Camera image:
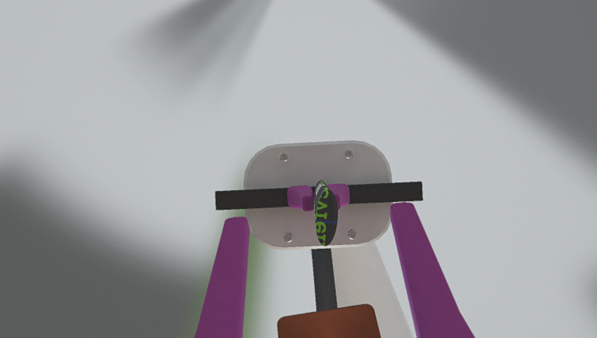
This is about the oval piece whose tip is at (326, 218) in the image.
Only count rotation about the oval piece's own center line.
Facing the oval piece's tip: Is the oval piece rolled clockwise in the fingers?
Yes
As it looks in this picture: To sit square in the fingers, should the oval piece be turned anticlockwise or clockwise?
Anticlockwise
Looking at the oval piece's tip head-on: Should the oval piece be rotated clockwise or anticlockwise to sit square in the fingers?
Anticlockwise
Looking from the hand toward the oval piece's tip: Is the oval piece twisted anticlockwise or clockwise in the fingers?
Anticlockwise
